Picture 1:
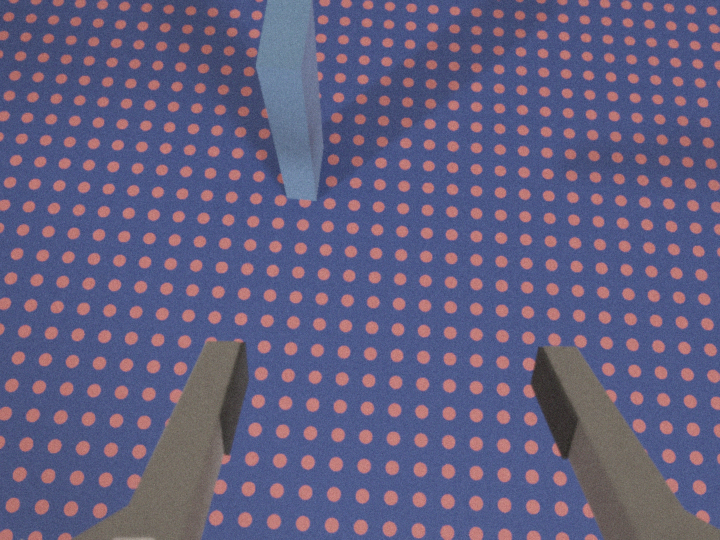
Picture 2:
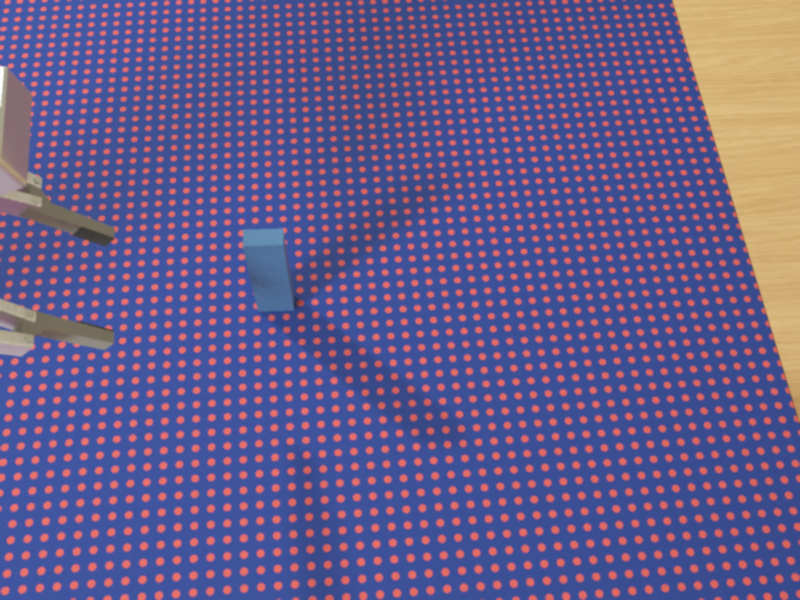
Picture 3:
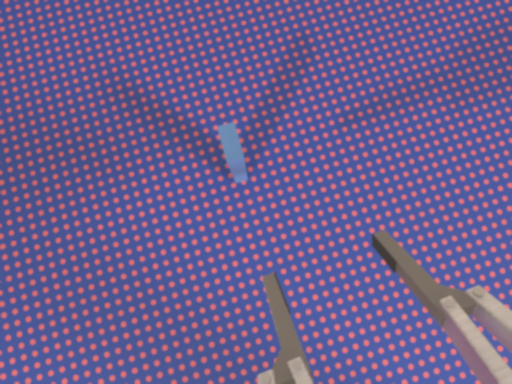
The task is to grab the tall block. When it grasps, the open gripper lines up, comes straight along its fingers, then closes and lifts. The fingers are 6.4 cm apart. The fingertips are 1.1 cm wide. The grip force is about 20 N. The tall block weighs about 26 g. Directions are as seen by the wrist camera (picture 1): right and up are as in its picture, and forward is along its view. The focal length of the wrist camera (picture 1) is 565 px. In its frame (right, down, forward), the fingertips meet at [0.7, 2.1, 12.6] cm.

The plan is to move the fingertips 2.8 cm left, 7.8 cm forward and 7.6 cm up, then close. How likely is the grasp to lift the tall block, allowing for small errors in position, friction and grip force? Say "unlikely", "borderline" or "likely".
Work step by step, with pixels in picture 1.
Open fingertips: [214, 116] and [391, 120]
Their height above the table: 4.3 cm
Way in: clear.
The fingers overlap it by 2.4 cm from their tips.
Width at the pads: 1.2 cm
Once gripped, the pads press on it head-on.
Weight: about 26 g
Center of mass: [297, 115]
The pads can hold that.
Answer: likely

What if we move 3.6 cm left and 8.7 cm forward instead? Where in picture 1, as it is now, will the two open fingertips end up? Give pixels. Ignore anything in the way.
[199, 323] and [369, 326]

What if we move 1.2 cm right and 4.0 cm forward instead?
[314, 339] and [531, 342]

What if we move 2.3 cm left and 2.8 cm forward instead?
[181, 344] and [416, 348]

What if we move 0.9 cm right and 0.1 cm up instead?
[288, 356] and [574, 361]
